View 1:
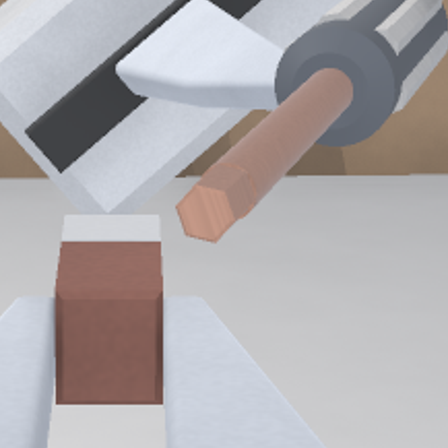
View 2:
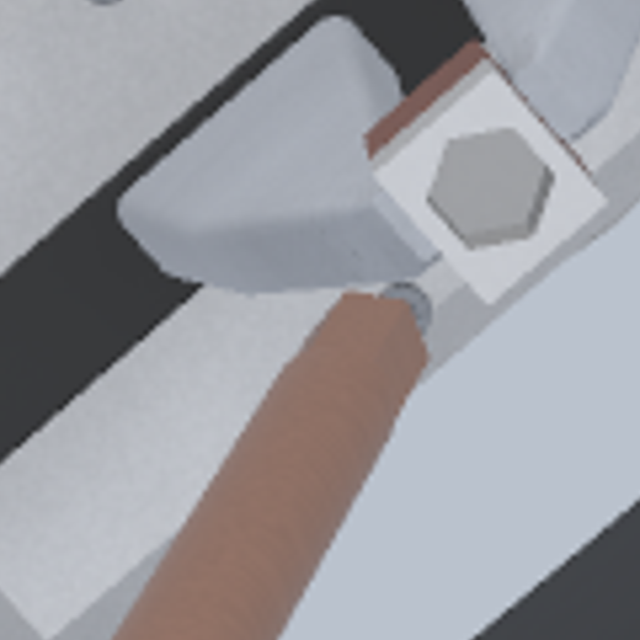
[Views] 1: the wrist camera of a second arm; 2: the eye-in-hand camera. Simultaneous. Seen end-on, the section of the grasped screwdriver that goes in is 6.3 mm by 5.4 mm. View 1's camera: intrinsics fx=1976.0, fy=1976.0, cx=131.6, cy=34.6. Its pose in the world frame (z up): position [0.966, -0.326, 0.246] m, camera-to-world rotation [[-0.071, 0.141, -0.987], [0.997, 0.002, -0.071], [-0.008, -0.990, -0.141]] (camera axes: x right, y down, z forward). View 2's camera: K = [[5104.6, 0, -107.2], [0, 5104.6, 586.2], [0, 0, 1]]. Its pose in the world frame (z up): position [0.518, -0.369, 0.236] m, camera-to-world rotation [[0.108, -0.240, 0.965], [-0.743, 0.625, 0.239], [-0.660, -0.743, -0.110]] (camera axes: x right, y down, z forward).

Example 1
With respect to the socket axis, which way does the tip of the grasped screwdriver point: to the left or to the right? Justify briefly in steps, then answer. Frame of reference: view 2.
Tip at (370, 343)
30 mm back along its center line: (249, 549)
If it were straight, that would be at (386, 432)
The difference has a component of 134.3 px to the left
At about 22.23 px/mm, that's 134.3 / 22.23 = 6.0 mm
Its rear end leans asin(6.0 / 30) = 12° that way, so its tip points to the right
Answer: right

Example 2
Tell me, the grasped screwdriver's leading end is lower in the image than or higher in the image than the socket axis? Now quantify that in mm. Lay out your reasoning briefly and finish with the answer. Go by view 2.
Tip at (370, 343), socket at (490, 188)
Gap along the axis ≈ 18.4 mm
Pushed straight in, it lands at (363, 298)
Its miss has a component of 110.7 px toward the bottom of the picture
Scale that way ≈ 18.42 px/mm
Offset = 110.7 / 18.42 = 6.0 mm
Answer: lower, 6.0 mm

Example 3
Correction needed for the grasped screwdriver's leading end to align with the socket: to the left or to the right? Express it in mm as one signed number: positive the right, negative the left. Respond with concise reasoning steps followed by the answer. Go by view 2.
Tip at (370, 343), socket at (490, 188)
Gap along the axis ≈ 18.4 mm
Pushed straight in, it lands at (363, 298)
Its miss has a component of 125.5 px to the left
Scale that way ≈ 18.59 px/mm
Offset = 125.5 / 18.59 = 6.8 mm
Answer: 6.8

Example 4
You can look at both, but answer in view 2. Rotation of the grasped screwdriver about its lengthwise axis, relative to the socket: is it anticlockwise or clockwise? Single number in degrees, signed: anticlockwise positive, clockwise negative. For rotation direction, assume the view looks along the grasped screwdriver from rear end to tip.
-20

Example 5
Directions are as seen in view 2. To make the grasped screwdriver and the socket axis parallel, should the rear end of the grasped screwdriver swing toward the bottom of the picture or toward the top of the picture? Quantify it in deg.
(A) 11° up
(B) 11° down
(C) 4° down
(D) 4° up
A
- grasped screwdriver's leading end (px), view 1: (204, 214)
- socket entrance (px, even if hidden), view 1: (112, 266)
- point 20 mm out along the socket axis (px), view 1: (114, 211)
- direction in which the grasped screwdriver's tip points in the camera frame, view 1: [-0.27, 0.15, -0.95]
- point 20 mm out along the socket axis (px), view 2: (509, 229)
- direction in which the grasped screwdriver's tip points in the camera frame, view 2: [0.27, -0.35, 0.90]
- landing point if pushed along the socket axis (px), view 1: (211, 265)
